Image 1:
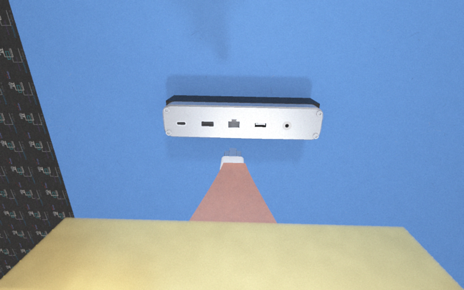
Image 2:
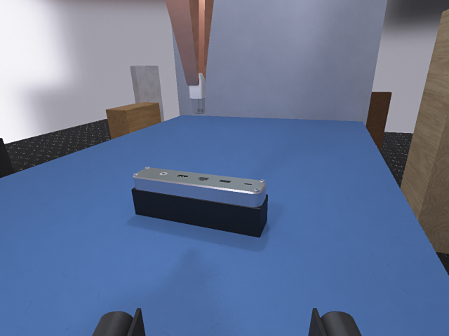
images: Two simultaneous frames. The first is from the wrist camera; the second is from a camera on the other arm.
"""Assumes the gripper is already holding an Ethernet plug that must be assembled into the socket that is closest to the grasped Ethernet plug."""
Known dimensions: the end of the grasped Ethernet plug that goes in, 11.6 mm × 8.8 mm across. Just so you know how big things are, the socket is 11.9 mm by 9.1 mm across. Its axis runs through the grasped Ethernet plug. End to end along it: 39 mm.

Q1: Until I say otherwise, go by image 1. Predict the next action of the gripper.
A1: It's lined up and straight, so push it straight in.
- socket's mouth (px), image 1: (233, 124)
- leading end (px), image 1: (232, 154)
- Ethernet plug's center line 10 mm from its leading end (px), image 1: (232, 161)
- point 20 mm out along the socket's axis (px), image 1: (233, 130)
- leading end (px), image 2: (199, 113)
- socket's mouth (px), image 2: (203, 178)
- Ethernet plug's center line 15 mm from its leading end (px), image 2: (198, 98)
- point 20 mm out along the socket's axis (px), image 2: (202, 162)
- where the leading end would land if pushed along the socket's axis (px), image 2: (203, 178)
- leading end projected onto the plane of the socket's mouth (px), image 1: (234, 124)
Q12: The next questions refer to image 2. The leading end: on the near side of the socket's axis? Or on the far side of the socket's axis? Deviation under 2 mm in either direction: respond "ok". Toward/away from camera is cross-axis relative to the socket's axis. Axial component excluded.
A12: ok
